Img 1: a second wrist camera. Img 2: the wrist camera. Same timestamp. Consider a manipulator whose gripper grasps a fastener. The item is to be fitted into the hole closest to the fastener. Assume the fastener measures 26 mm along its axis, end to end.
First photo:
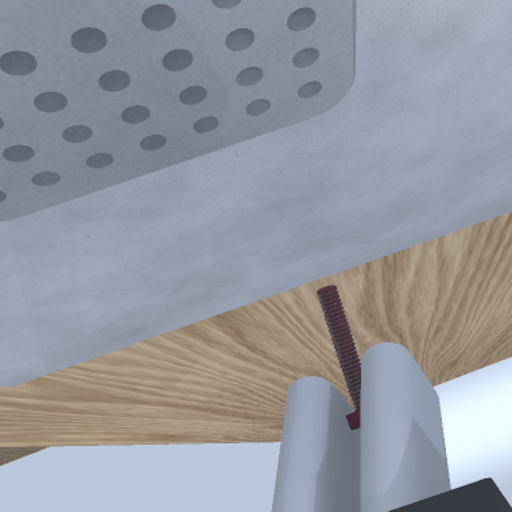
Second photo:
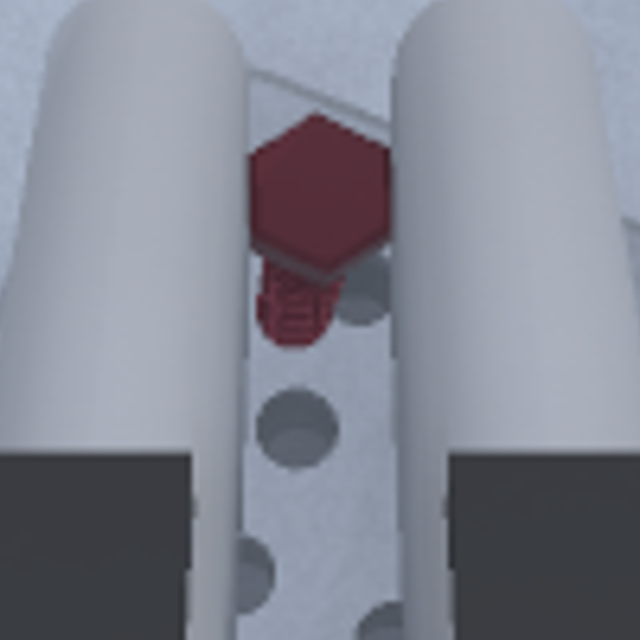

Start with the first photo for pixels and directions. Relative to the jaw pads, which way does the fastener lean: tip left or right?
right
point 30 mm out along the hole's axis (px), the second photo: [293, 339]
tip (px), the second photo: [293, 313]
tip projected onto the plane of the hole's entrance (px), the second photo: [299, 452]
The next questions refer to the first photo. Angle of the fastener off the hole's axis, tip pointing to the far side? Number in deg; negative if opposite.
-1
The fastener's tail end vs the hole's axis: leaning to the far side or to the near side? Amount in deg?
far side, 1°
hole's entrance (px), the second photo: [297, 428]
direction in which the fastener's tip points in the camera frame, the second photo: [-0.06, 0.24, 0.97]
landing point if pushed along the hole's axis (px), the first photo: [244, 73]
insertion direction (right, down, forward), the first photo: [-0.35, -0.93, 0.12]
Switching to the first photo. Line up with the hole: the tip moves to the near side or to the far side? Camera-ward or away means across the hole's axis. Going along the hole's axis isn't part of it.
far side
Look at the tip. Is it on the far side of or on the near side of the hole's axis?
near side
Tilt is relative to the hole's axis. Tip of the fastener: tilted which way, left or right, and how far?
3° to the right
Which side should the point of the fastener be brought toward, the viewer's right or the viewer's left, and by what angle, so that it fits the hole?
The viewer's left, 3°
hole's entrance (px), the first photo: [249, 76]
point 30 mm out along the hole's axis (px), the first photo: [303, 217]
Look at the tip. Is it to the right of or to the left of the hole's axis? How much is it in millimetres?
left, 0.7 mm
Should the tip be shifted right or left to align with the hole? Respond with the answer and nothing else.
right
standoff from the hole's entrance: 44.7 mm
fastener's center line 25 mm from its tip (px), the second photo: [321, 194]
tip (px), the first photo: [326, 288]
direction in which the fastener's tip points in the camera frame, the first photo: [-0.30, -0.95, 0.10]
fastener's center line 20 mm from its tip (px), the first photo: [359, 394]
